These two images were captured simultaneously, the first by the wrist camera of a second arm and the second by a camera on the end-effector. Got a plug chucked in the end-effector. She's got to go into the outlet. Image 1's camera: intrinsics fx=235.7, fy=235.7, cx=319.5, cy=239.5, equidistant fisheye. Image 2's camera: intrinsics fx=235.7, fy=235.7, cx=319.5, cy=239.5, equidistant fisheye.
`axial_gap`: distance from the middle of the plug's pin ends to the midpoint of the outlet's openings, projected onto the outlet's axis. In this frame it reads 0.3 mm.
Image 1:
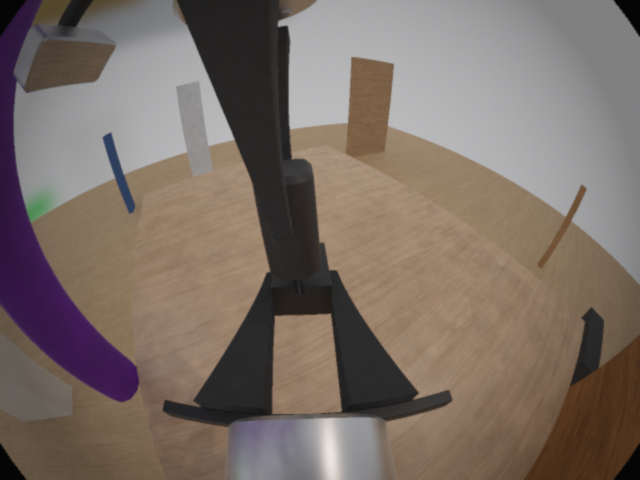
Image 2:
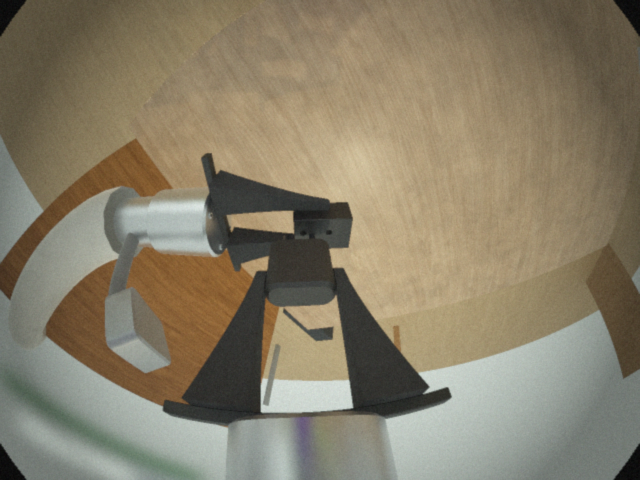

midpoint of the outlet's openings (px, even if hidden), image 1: [296, 266]
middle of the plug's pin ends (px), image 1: [300, 280]
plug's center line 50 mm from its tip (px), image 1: [286, 184]
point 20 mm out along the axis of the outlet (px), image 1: [295, 234]
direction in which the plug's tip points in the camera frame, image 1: [0.07, 0.87, 0.49]
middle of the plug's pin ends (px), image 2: [299, 236]
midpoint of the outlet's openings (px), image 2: [316, 233]
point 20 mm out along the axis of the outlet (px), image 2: [318, 252]
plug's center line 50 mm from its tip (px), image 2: [300, 287]
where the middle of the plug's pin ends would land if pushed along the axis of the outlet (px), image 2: [299, 235]
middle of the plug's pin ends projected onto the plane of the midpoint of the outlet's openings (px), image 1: [300, 281]
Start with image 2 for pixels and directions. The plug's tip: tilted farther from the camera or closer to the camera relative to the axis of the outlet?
farther
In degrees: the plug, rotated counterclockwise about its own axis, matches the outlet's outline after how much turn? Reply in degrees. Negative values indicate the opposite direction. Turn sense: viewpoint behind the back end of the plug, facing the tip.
0
